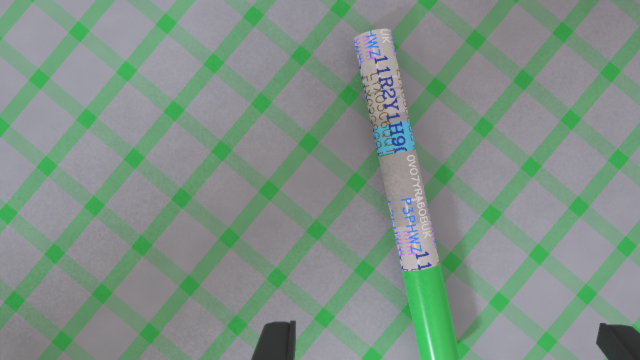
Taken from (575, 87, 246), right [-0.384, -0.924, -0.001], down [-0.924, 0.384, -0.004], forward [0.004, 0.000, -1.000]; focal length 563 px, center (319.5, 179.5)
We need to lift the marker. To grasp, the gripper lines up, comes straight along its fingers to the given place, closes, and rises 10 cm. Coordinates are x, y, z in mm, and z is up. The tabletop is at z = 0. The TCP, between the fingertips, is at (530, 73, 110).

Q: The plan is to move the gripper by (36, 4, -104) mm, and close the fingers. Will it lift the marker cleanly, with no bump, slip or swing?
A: Yes.
